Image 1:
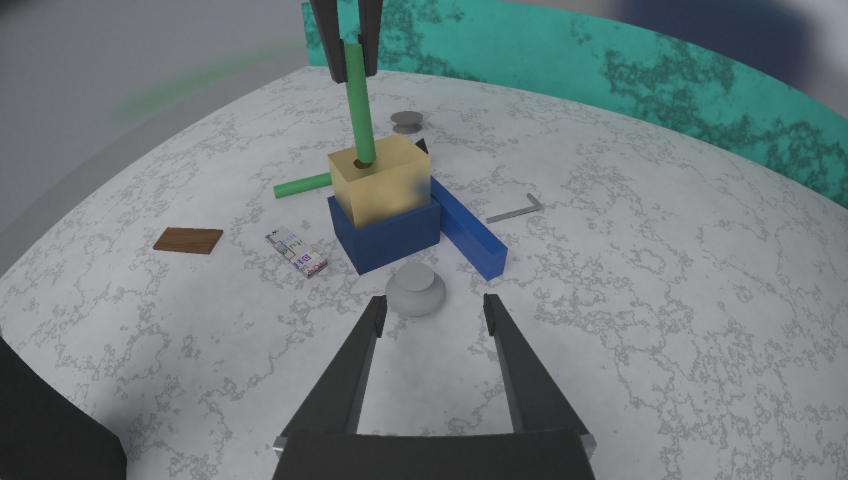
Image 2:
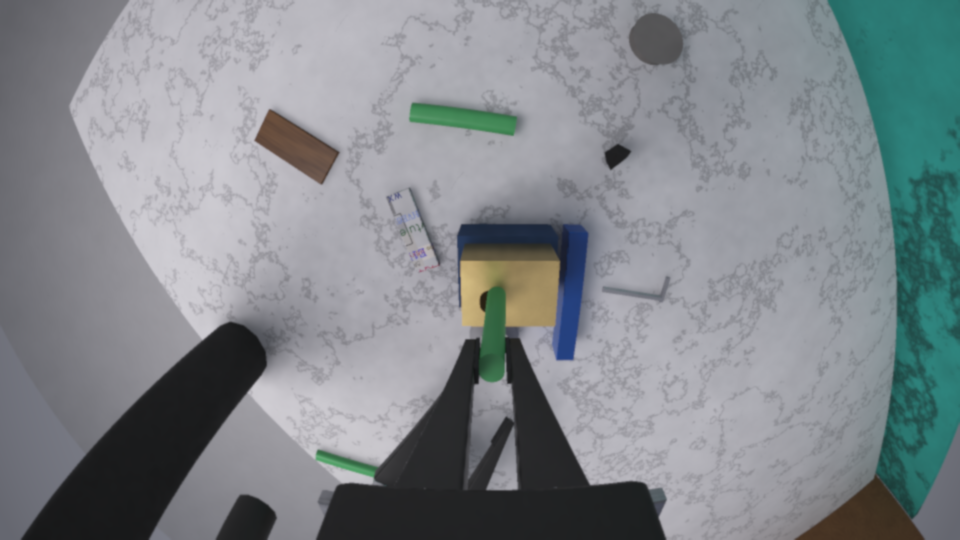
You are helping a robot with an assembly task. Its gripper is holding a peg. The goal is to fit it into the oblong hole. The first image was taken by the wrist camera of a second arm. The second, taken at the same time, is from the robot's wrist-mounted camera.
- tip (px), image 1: x=367, y=157
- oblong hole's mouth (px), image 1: x=362, y=163
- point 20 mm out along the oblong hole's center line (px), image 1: x=359, y=139
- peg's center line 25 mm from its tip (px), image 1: x=362, y=127
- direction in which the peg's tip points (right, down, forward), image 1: [0.05, 0.72, 0.69]
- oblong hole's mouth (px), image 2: x=489, y=302
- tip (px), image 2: x=496, y=297
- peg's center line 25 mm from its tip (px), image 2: x=495, y=313
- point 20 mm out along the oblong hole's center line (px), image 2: x=489, y=314
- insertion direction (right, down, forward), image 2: [0.03, -0.35, 0.94]
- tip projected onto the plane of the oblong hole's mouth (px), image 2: x=496, y=297
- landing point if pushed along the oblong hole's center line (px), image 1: x=367, y=159
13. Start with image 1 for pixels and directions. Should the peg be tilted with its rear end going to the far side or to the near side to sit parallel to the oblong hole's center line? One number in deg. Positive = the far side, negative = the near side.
0.6
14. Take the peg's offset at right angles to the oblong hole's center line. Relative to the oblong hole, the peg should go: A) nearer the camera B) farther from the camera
A
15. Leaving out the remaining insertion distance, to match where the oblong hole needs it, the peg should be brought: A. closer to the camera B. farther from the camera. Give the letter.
A
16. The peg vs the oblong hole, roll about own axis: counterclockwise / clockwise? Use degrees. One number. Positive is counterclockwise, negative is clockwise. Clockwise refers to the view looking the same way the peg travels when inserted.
1.4
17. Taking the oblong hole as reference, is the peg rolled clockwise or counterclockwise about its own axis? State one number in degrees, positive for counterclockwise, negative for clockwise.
1.4
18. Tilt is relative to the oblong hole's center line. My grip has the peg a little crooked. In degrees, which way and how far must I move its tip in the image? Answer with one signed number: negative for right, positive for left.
2.0°
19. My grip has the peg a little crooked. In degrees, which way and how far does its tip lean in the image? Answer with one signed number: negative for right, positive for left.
-2.0°
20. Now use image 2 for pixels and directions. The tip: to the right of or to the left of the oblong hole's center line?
right
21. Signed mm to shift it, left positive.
5.1 mm
